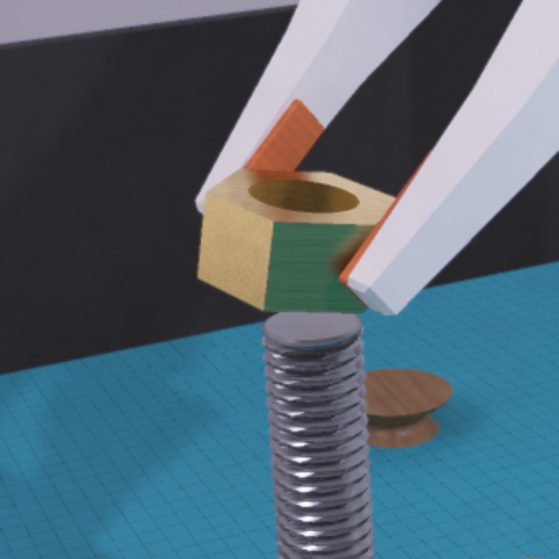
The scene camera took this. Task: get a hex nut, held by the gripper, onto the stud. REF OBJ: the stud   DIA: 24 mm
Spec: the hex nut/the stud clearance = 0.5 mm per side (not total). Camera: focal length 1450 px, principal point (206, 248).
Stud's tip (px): (311, 322)
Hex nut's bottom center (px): (293, 281)
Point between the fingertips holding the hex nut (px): (286, 259)
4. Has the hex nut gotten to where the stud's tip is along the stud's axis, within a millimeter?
No
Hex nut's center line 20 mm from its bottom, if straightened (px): (288, 196)
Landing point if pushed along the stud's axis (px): (296, 328)
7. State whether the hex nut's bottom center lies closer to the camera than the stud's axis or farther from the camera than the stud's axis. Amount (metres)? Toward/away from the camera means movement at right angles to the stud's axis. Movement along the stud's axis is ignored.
Closer, 0.0034 m
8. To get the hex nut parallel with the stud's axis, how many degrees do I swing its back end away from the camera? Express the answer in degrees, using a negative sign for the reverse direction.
1
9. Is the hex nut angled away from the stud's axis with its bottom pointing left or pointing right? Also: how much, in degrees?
Left, 10 degrees
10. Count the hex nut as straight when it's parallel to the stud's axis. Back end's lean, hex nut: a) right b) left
a
